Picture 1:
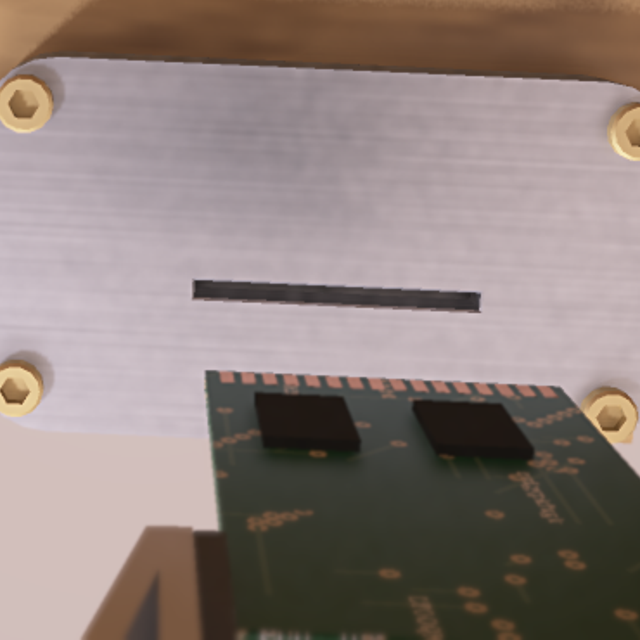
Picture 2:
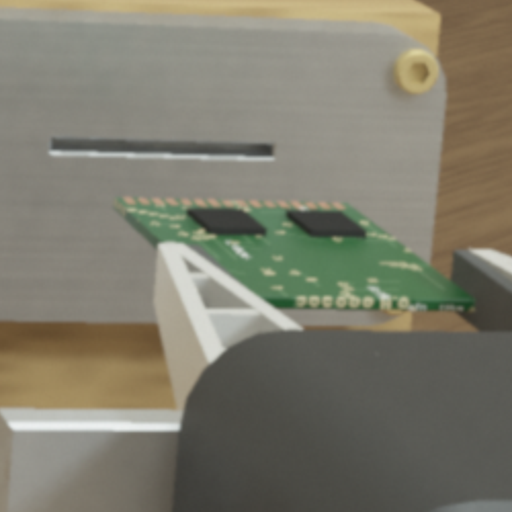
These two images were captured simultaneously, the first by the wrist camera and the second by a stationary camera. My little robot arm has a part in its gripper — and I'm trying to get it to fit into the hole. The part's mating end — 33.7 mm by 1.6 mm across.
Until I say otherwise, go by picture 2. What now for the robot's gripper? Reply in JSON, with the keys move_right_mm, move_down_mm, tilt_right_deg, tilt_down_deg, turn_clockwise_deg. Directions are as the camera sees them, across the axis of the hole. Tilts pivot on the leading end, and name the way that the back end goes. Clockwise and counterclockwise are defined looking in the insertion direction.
{"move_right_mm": -0.2, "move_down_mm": 0.0, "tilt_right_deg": 0, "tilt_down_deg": 0, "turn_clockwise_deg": 0}
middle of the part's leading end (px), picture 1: (381, 385)
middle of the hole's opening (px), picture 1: (337, 295)
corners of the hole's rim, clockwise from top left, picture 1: (194, 280), (481, 293), (479, 310), (193, 297)
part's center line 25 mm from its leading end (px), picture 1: (426, 476)
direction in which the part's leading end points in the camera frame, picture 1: [0.01, -0.18, 0.98]
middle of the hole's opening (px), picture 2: (163, 148)
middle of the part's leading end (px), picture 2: (231, 205)
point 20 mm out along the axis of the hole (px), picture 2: (197, 177)
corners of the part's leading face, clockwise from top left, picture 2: (114, 197), (347, 202), (346, 213), (113, 208)
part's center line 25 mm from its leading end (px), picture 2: (280, 246)
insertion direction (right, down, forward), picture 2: [-0.26, -0.24, 0.93]
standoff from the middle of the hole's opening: 38.3 mm
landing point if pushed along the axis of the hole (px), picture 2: (164, 148)
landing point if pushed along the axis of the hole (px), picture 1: (335, 295)
